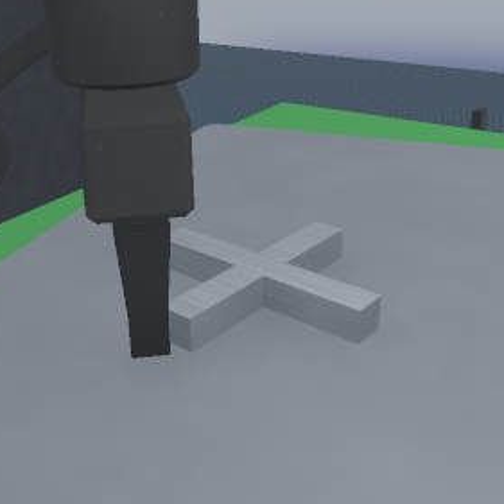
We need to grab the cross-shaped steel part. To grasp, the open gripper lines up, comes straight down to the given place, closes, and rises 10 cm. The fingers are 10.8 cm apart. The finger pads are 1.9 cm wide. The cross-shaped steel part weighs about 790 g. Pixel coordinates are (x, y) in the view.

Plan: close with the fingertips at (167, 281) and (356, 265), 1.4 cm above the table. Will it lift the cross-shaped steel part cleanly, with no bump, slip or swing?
Yes
